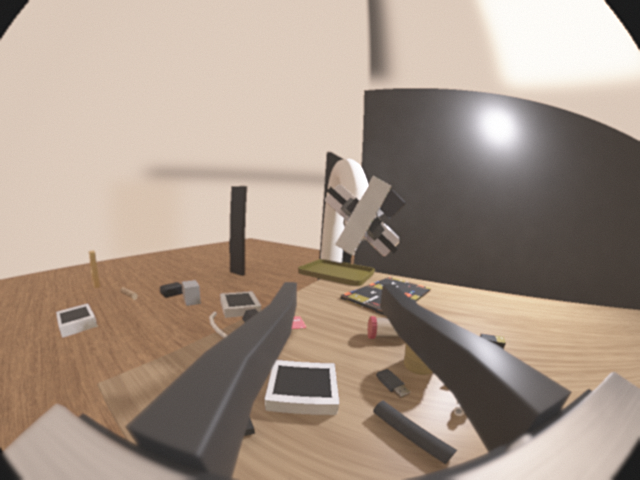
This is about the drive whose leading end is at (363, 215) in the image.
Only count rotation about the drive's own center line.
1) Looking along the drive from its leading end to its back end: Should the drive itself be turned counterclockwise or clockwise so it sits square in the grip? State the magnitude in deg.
clockwise, 13°
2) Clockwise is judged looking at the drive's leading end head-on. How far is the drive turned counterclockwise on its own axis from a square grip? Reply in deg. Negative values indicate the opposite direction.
13
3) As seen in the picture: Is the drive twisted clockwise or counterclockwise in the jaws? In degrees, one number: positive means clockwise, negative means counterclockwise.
-13
